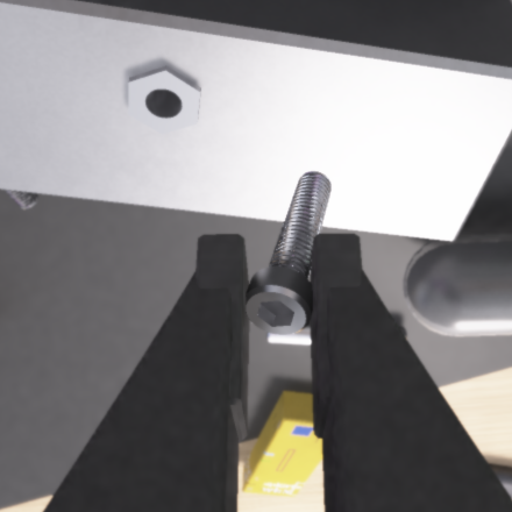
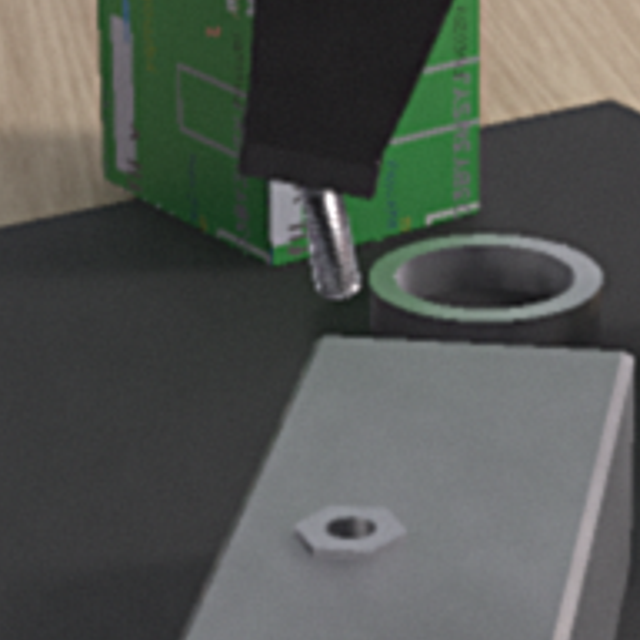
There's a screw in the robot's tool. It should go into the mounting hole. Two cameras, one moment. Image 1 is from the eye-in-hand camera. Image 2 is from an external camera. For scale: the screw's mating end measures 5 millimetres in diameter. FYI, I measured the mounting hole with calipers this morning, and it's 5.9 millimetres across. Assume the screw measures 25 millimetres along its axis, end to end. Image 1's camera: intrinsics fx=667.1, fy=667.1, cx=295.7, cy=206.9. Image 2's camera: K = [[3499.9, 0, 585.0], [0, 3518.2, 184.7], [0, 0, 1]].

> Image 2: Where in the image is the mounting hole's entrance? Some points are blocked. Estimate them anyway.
(350, 528)
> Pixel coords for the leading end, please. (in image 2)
(338, 287)
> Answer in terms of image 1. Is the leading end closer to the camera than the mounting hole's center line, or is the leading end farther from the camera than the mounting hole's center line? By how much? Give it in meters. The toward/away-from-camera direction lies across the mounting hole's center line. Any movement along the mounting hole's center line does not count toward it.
closer, 0.004 m
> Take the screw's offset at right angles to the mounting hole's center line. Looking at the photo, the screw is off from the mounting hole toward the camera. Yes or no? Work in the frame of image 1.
Yes
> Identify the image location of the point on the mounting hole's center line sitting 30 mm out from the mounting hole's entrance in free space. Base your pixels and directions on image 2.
(347, 277)
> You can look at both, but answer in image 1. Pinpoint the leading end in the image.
(315, 184)
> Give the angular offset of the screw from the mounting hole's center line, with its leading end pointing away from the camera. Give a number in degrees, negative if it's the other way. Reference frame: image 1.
+6
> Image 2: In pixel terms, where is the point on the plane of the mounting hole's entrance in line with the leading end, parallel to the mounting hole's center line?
(340, 442)
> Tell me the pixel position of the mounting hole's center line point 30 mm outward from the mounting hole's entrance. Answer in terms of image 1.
(135, 247)
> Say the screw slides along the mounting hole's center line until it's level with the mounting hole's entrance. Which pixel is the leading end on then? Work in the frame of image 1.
(311, 98)
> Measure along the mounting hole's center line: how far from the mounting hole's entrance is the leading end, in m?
0.020 m
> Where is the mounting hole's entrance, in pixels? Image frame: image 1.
(163, 103)
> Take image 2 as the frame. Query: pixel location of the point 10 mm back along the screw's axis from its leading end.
(325, 215)
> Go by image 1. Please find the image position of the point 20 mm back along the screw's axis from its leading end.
(284, 284)
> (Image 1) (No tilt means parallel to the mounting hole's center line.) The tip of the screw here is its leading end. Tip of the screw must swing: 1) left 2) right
1
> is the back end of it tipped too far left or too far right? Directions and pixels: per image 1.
left
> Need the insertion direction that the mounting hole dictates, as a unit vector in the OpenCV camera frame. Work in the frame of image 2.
[-0.01, 0.94, 0.34]
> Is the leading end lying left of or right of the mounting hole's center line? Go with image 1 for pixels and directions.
right
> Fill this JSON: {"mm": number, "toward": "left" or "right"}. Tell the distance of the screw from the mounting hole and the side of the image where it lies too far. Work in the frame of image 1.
{"mm": 23, "toward": "right"}
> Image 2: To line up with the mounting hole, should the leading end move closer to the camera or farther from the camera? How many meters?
closer, 0.023 m
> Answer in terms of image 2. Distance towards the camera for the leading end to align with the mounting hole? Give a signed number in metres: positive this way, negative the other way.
+0.023
